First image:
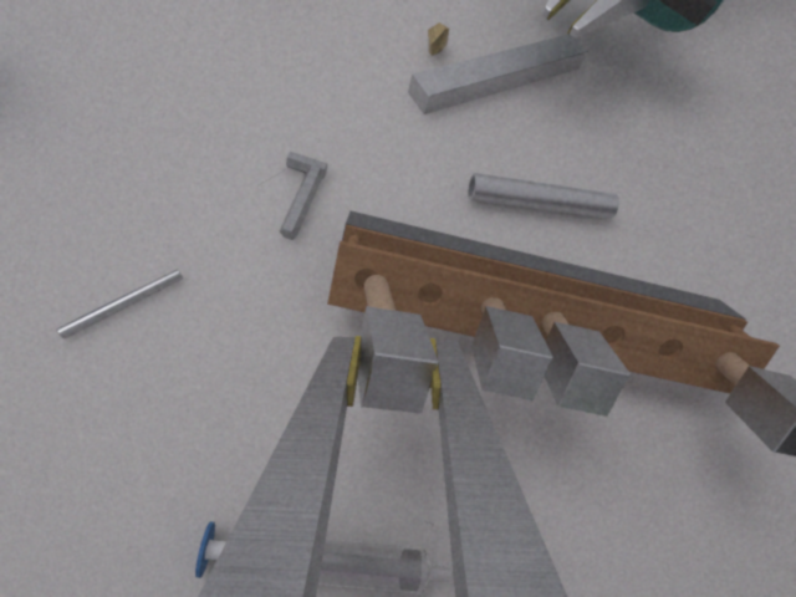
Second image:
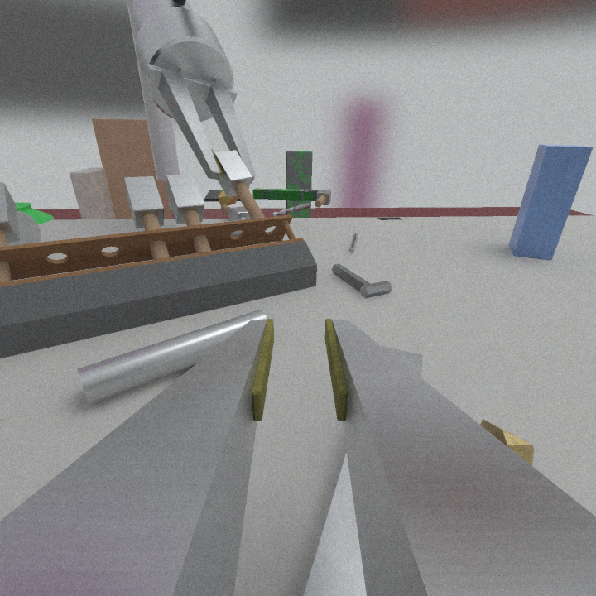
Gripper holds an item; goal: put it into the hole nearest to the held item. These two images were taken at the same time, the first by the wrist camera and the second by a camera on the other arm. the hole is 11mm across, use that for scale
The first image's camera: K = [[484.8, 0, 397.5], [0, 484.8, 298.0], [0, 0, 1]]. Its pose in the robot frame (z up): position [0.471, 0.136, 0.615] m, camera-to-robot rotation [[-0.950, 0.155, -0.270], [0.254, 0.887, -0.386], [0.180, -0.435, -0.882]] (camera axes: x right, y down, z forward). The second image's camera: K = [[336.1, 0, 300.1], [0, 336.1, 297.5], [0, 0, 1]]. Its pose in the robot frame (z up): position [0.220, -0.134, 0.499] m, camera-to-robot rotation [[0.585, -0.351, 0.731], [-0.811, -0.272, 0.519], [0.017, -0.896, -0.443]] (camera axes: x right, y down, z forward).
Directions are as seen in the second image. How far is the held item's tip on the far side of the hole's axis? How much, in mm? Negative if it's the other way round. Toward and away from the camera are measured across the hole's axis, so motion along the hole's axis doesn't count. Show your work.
The second image: tip at [264, 228], hole at [270, 227]
The first image: tip at [376, 284], hole at [366, 279]
Let g be the gap along the axis, d the offset away from the second image's camera, and s the offset to the right in the second image
s ≈ -4.3 mm
In the second image it looks 1.3 mm out along the axis: 0.84 g - 0.54 d = 1.3
In the first image it looks 1.4 mm out along the axis: 0.4 g + 0.78 d - 0.48 s = 1.4
Solving: g = 0.8 mm, d = -1.2 mm
Answer: -1.2
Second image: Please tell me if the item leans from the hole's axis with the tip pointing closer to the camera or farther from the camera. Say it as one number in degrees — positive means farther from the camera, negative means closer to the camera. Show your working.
Tip at [264, 228]
50 mm back along its center line: [236, 182]
If it were straight, that would be at [244, 182]
The difference has a component of 4.1 px closer to the camera
At about 0.83 px/mm, that's 4.1 / 0.83 = 4.9 mm
Its tail end leans asin(4.9 / 50) = 6° that way, so its tip points farther from the camera
Answer: +6
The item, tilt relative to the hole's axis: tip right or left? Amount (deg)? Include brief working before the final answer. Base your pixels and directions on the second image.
Tip at [264, 228]
50 mm back along its center line: [236, 182]
If it were straight, that would be at [244, 182]
The difference has a component of 6.3 px left
At about 1.17 px/mm, that's 6.3 / 1.17 = 5.4 mm
Its tail end leans asin(5.4 / 50) = 6° that way, so its tip points right
Answer: right, 6°
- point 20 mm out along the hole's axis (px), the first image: [363, 299]
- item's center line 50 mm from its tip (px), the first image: [389, 342]
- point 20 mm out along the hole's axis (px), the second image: [261, 208]
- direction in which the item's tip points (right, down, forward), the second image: [0.50, 0.83, -0.24]
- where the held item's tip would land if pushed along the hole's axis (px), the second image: [264, 229]
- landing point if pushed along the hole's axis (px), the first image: [376, 284]
